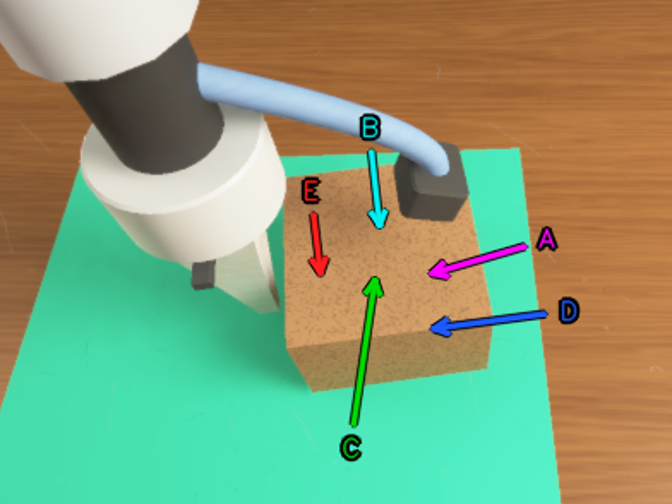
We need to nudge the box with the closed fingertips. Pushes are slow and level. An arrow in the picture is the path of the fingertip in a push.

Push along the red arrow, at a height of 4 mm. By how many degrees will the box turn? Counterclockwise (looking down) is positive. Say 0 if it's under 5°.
20

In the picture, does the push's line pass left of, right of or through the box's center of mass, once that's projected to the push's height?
Left of it

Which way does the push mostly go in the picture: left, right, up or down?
down

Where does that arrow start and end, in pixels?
From (313, 215) to (320, 272)
